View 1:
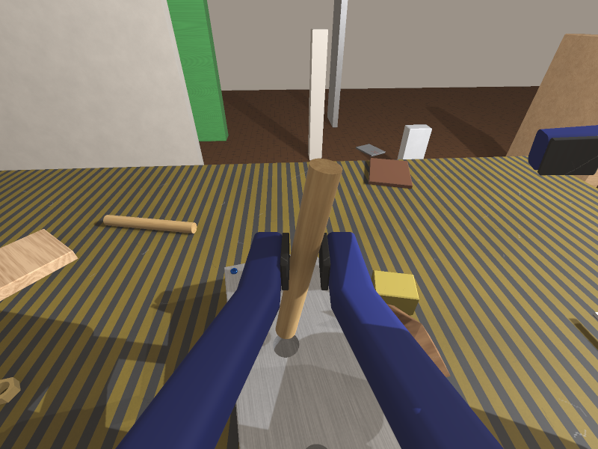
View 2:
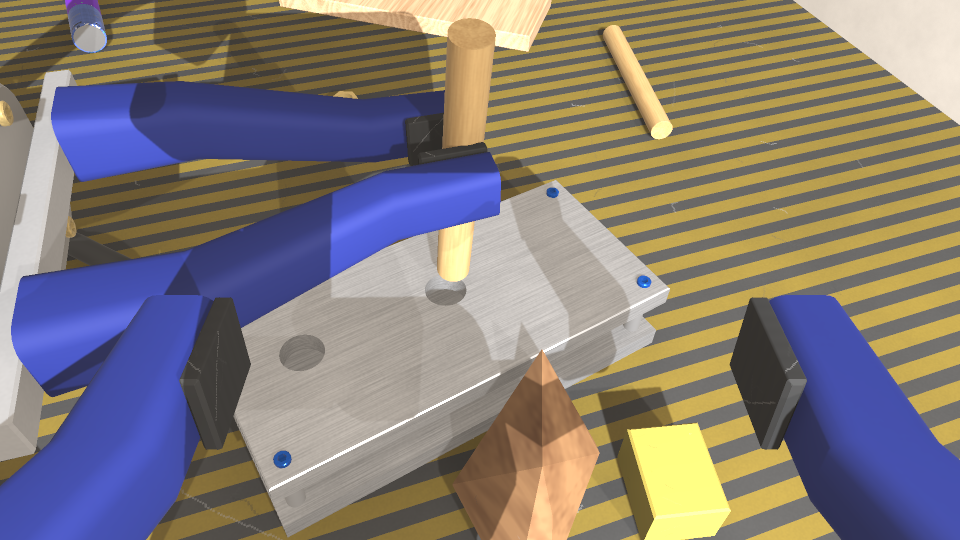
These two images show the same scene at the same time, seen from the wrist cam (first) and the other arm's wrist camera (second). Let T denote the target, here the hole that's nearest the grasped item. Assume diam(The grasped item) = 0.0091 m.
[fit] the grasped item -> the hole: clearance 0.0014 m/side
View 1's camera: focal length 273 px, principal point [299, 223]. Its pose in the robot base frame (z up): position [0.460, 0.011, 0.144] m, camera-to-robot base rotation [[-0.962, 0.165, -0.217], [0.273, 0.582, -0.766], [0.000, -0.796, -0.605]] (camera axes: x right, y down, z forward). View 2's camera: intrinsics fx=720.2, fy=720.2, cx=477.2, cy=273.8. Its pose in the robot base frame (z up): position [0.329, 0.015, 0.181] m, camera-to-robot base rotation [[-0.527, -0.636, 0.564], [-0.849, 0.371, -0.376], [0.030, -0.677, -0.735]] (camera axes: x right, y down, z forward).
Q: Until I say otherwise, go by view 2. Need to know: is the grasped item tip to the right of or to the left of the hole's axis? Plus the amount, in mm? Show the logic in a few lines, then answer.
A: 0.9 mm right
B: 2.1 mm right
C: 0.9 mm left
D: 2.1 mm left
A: Tip at [453, 267], hole at [445, 289]
Gap along the axis ≈ 8.6 mm
Pushed straight in, it lands at [452, 288]
Its miss has a component of 7.3 px right
Scale that way ≈ 3.49 px/mm
Offset = 7.3 / 3.49 = 2.1 mm
=> B
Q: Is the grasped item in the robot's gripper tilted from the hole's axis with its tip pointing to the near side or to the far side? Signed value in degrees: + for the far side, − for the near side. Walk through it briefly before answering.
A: Tip at [453, 267]
50 mm back along its center line: [463, 141]
If it were straight, that would be at [454, 117]
The difference has a component of 21.6 px to the near side
At about 2.68 px/mm, that's 21.6 / 2.68 = 8.1 mm
Its rear end leans asin(8.1 / 50) = 9° that way, so its tip points to the far side
=> 9
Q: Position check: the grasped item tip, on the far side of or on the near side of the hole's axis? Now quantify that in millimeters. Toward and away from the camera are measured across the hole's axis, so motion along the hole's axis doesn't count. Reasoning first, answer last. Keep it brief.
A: View 2: tip at [453, 267], hole at [445, 289]
View 1: tip at [285, 329], hole at [286, 344]
Let g be the gap along the axis, d the offset away from view 2's camera, and s the offset to the right in view 2
s ≈ 2.1 mm
In view 2 it looks 6.1 mm out along the axis: 0.66 g + 0.75 d - 0.01 s = 6.1
In view 1 it looks 0.2 mm across the axis (right is positive): -0.94 d + 0.34 s = 0.2
Solving: g = 8.7 mm, d = 0.5 mm
=> Far side, 0.5 mm
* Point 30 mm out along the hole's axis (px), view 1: [283, 303]
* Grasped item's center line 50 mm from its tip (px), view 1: [306, 245]
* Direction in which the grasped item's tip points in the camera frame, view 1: [-0.17, 0.78, 0.60]
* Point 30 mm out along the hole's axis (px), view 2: [445, 212]
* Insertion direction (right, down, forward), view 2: [-0.03, 0.68, 0.74]
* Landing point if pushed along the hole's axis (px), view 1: [286, 339]
